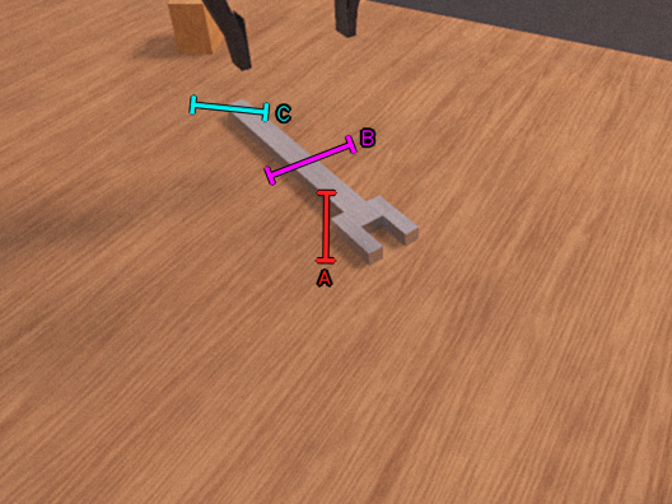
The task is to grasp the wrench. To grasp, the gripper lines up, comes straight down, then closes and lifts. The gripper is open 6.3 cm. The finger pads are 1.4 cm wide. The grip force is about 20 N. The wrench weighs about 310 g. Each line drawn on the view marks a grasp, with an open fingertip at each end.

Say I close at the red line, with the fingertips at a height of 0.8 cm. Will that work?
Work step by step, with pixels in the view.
Open fingertips: (326, 192) and (325, 260)
Way in: a finger hits the wrench at (319, 190).
Answer: No.
